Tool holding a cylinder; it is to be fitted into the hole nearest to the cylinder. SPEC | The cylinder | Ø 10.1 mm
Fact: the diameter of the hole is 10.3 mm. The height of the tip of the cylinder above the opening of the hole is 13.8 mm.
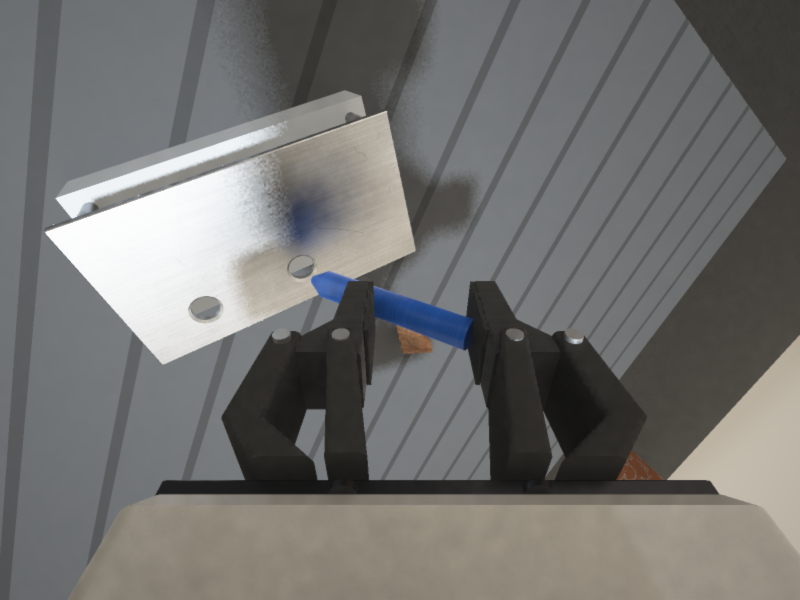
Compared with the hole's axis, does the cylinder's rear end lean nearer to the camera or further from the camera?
further
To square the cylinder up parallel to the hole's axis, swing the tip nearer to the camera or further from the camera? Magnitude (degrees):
further, 12°
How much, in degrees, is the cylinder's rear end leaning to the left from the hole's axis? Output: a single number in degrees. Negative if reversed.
-32
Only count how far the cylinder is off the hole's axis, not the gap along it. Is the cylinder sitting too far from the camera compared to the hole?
No
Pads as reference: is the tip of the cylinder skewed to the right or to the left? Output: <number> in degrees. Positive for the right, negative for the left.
-59
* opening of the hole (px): [302, 268]
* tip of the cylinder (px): [314, 279]
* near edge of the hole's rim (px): [296, 258]
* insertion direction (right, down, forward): [-0.43, -0.51, 0.75]
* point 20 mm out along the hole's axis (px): [315, 292]
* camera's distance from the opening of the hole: 16.4 cm
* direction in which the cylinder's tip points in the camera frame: [-0.86, -0.29, 0.42]
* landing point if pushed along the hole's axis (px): [304, 263]
